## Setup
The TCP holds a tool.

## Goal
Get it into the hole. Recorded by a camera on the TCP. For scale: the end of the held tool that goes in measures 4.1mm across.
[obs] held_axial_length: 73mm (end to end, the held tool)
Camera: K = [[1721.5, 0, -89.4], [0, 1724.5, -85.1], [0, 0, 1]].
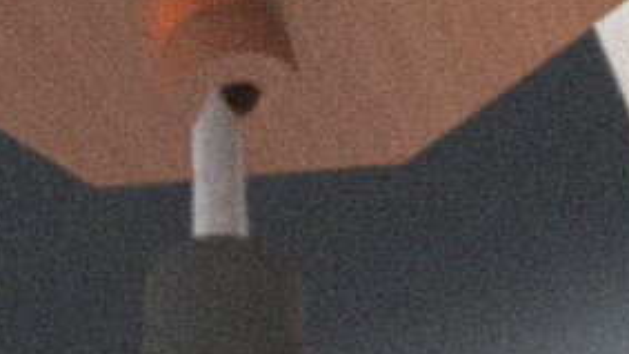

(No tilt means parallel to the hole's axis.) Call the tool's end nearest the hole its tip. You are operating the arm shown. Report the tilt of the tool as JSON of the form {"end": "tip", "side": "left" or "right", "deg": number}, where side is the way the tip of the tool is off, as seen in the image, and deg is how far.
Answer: {"end": "tip", "side": "right", "deg": 6.3}
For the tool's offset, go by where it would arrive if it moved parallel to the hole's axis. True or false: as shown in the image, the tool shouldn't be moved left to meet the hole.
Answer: True
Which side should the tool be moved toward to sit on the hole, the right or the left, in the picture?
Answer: right
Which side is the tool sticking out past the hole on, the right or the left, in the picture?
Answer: left
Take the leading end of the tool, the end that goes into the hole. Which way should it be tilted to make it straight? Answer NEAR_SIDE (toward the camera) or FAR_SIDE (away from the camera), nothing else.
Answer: NEAR_SIDE
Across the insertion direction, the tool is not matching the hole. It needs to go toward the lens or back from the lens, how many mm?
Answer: Back from the lens, 4 mm.
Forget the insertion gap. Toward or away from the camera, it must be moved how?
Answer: Away from the camera
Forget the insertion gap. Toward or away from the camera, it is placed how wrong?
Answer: Too much toward the camera
